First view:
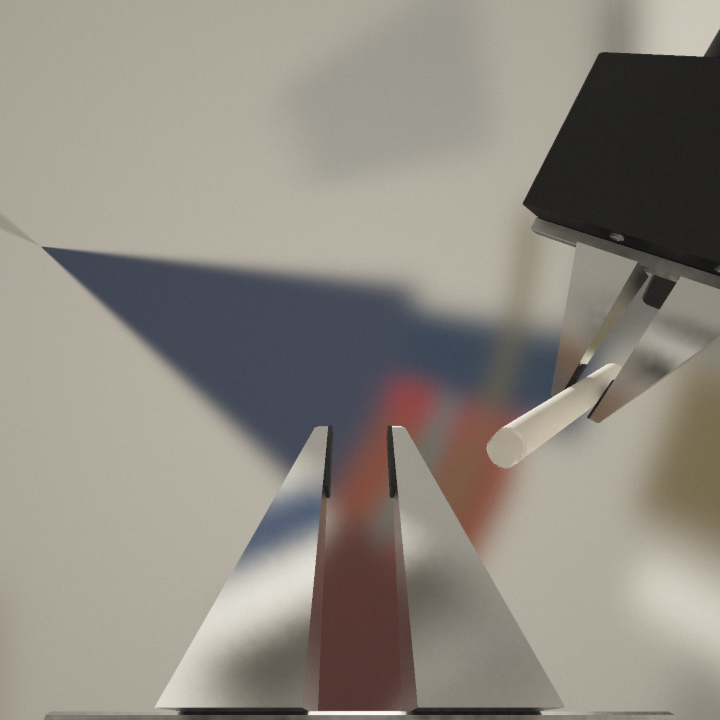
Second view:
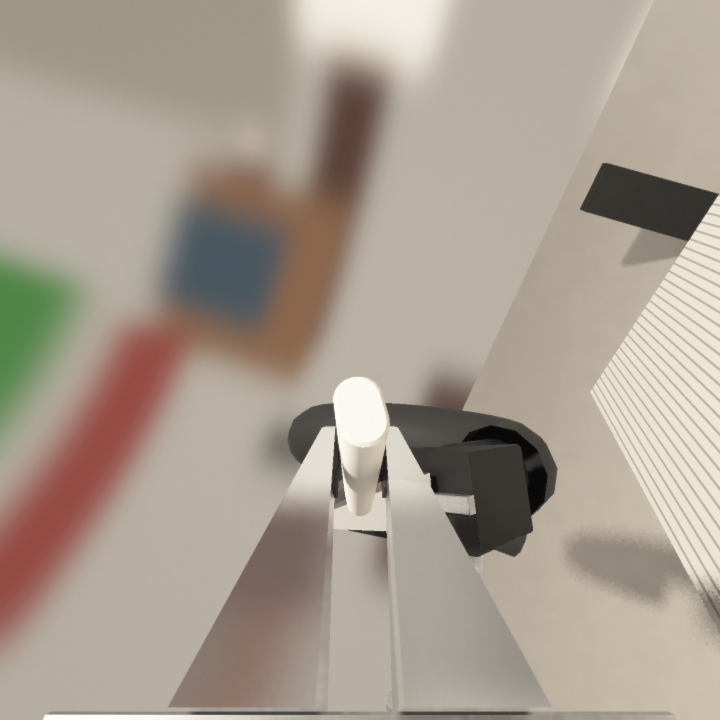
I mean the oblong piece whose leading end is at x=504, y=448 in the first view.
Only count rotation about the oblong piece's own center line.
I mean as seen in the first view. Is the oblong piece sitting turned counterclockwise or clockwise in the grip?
clockwise

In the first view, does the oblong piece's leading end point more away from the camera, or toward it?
toward

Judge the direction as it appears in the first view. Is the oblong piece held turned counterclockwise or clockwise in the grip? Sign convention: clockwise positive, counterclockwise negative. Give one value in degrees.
13
